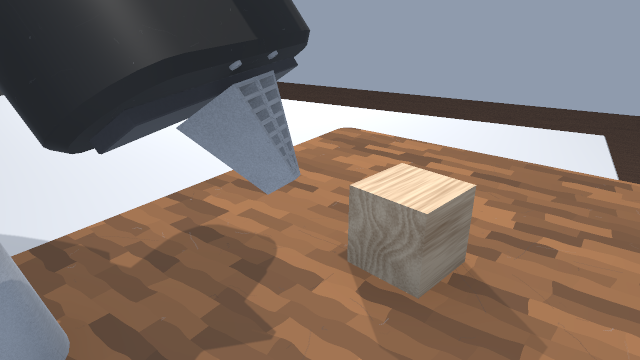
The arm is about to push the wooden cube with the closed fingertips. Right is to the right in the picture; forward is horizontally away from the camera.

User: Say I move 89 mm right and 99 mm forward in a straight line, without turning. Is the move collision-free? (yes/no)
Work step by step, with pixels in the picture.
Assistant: Path of the gripper's tip: [284, 184] to [429, 125]
Height above the table: 90 mm to 90 mm
Nothing is in the way.
Answer: yes
